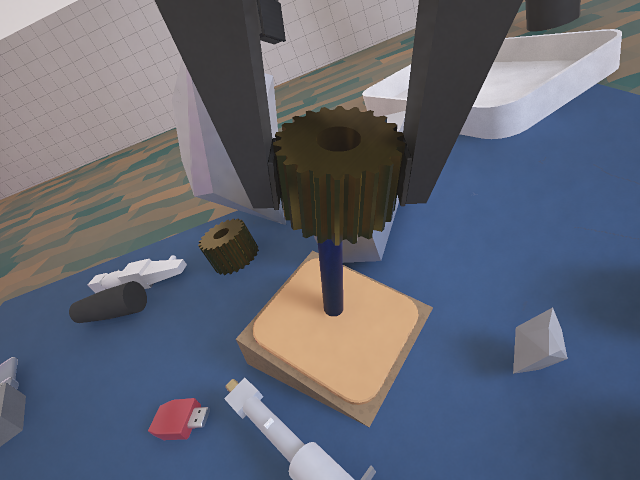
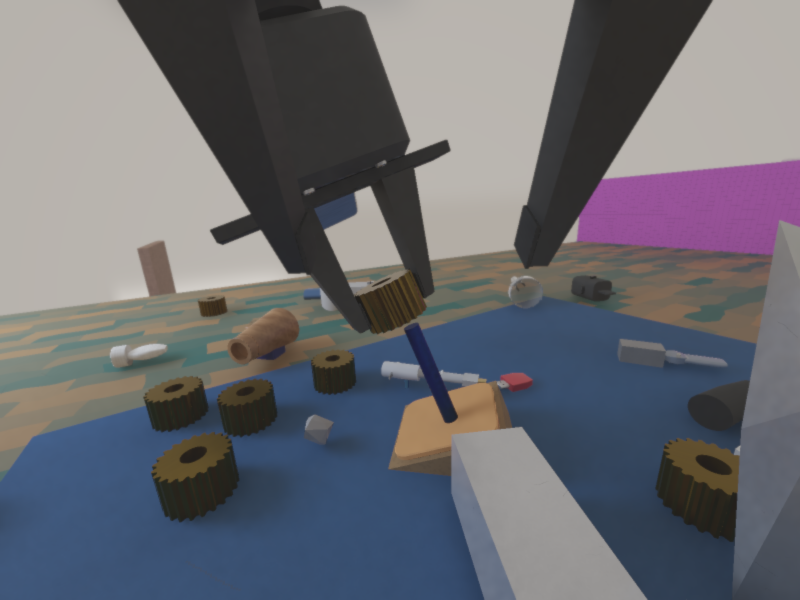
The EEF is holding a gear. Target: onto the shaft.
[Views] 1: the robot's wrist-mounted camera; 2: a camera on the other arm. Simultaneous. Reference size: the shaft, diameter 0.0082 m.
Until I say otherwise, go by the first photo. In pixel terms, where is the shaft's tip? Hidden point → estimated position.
x=327, y=207
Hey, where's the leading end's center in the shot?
x=338, y=203
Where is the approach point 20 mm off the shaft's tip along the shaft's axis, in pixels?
x=324, y=151
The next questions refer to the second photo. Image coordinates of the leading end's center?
x=398, y=318
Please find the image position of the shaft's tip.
x=411, y=326
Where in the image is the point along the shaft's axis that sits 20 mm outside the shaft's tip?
x=395, y=290
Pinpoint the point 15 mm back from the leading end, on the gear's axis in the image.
x=386, y=292
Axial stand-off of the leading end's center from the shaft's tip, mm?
5 mm
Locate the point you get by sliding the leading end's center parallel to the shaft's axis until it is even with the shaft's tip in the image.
x=402, y=327
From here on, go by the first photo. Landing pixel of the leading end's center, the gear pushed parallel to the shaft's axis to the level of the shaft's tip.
x=338, y=217
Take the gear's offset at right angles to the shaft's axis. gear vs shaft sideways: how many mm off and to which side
3 mm, right
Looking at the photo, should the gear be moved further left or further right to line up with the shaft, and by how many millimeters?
Further left, 3 mm
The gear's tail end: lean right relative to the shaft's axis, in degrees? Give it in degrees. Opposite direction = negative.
2
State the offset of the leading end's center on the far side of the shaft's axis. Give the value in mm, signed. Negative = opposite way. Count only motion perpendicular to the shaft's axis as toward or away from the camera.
-4
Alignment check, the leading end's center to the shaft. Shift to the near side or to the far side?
Far side
